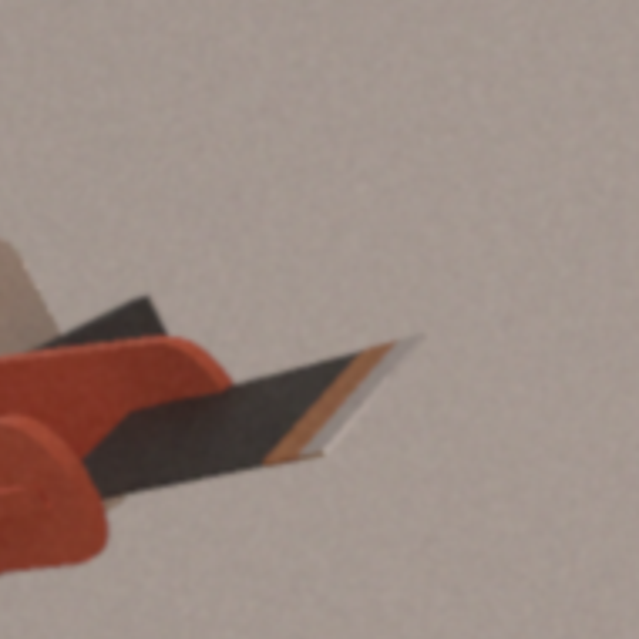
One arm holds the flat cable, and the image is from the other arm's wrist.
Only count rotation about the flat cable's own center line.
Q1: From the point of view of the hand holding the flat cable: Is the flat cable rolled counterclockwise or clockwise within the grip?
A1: Clockwise

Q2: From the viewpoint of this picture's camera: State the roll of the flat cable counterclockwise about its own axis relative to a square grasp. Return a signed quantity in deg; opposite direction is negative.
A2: +12

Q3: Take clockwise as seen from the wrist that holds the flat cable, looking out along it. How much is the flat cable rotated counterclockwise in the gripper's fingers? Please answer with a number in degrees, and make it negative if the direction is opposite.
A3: -12
